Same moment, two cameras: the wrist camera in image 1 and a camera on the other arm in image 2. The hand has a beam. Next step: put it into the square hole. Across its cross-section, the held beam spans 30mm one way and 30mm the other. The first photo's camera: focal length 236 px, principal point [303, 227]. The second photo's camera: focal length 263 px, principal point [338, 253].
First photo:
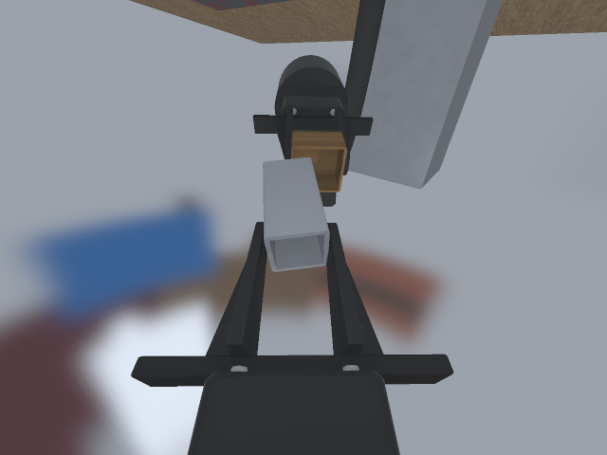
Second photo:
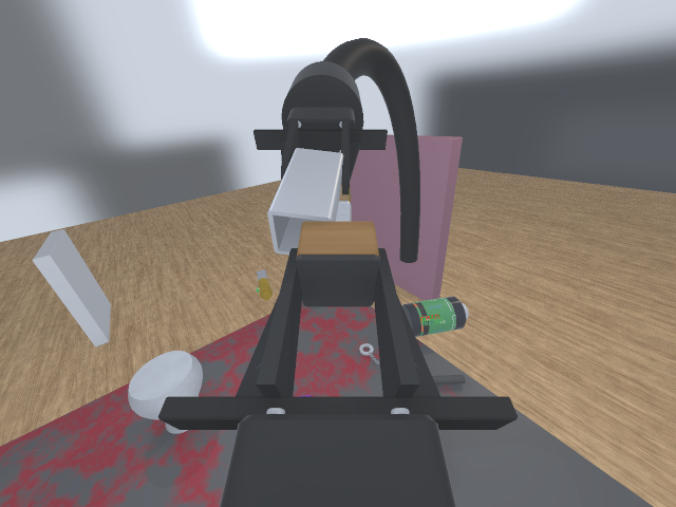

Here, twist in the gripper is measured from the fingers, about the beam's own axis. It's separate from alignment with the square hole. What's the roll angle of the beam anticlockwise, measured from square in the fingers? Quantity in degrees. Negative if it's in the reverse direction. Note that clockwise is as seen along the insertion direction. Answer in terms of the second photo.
4
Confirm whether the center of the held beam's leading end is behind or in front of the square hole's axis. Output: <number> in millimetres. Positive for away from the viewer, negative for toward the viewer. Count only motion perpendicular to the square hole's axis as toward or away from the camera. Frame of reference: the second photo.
-2.9
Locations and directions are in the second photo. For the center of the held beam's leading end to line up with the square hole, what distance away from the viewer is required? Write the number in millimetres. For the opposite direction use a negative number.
2.9
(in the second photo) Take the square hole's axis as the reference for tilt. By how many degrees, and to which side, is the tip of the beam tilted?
6° to the left
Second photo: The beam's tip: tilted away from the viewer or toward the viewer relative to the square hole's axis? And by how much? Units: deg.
4 deg away
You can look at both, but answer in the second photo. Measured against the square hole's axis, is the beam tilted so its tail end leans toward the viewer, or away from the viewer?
toward
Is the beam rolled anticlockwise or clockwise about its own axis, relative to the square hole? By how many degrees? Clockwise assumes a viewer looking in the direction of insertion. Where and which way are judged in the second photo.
4 deg anticlockwise
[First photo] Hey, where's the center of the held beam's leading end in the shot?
[289, 179]
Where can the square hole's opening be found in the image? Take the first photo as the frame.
[317, 171]
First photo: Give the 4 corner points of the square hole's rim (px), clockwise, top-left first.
[294, 148], [344, 149], [337, 190], [294, 189]
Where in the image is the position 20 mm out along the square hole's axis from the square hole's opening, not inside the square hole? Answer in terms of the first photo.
[319, 189]
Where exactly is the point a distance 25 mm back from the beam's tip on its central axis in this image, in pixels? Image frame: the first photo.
[292, 205]
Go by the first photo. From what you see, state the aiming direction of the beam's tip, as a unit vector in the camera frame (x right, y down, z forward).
[-0.12, -0.75, 0.65]
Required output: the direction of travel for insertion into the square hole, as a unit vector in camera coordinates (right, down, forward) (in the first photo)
[-0.01, -0.71, 0.70]
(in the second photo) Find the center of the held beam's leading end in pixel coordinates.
[300, 237]
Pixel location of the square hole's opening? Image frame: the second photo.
[338, 247]
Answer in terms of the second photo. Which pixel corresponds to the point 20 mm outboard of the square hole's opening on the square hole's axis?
[338, 222]
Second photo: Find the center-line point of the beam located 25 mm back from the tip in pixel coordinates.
[309, 205]
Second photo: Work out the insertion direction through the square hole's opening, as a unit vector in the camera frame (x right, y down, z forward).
[0.00, 0.71, -0.70]
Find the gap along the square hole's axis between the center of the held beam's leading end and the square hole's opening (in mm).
2.6
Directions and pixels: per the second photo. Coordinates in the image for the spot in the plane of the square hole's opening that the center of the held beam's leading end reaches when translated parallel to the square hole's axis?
[300, 240]
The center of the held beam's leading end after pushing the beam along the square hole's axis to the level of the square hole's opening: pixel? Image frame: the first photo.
[289, 177]
